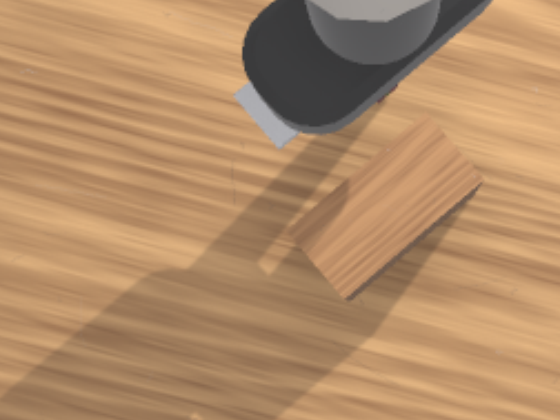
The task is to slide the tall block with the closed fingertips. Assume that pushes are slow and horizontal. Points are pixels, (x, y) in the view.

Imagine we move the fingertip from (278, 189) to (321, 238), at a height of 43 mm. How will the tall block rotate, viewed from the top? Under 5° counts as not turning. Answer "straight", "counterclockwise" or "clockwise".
counterclockwise
